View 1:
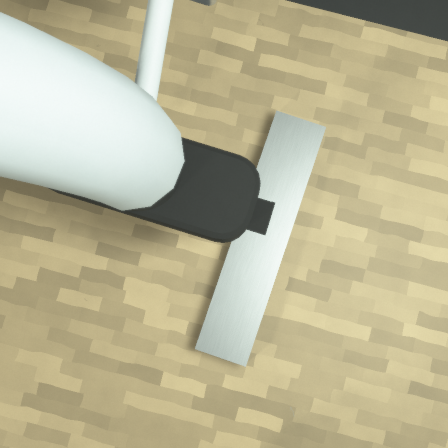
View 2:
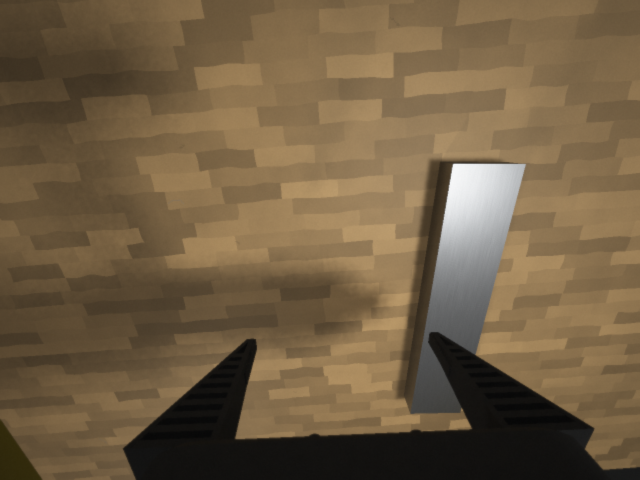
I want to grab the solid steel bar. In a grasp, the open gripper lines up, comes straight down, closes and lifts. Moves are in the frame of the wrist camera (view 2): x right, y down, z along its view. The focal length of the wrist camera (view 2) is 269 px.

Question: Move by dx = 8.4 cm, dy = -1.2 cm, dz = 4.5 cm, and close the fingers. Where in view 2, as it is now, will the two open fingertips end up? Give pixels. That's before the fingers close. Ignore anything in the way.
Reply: (379, 305) and (513, 301)

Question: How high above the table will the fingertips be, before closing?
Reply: 0.5 cm

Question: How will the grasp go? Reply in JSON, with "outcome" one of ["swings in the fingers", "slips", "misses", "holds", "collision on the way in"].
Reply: {"outcome": "holds"}

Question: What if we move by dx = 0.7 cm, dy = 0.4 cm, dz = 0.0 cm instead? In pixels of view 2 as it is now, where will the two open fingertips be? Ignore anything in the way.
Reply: (268, 350) and (439, 344)

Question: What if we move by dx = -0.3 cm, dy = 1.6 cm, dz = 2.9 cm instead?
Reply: (262, 350) and (408, 345)

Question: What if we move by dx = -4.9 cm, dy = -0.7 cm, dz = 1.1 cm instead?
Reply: (184, 325) and (345, 319)

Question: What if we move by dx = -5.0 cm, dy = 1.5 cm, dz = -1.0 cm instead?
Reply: (163, 376) and (347, 369)

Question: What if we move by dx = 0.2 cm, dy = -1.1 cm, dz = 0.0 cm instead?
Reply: (259, 324) and (431, 318)

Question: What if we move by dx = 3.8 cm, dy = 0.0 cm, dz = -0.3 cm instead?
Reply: (319, 345) and (494, 339)

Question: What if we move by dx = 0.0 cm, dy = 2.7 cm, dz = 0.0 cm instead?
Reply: (256, 388) and (428, 381)
